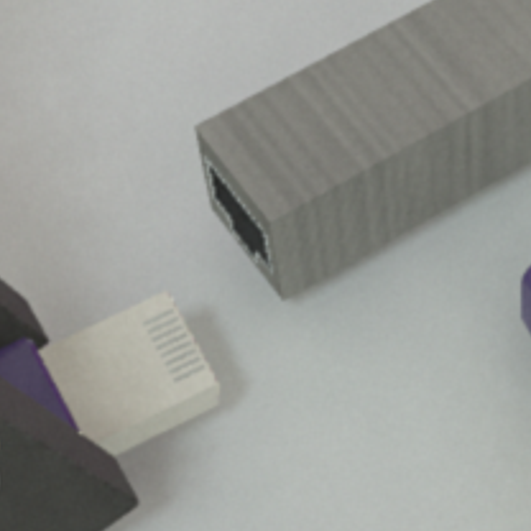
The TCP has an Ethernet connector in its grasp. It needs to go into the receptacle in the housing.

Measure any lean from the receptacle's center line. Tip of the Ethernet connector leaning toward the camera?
Yes

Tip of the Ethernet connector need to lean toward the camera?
No

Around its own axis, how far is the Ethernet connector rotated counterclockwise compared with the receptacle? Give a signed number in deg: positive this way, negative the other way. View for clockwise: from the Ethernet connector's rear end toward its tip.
-13.2

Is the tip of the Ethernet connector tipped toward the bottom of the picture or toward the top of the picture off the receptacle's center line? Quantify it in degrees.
Down, 3.7°

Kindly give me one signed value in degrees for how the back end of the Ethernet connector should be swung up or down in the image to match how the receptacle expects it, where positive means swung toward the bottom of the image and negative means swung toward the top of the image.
+3.7°

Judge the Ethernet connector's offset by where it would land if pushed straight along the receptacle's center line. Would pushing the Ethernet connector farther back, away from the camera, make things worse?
No

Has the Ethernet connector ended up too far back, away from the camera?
No

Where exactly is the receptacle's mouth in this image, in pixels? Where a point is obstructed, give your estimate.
[239, 215]

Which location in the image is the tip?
[194, 347]

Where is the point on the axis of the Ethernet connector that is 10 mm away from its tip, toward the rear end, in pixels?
[107, 388]

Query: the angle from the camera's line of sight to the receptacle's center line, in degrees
76.7°
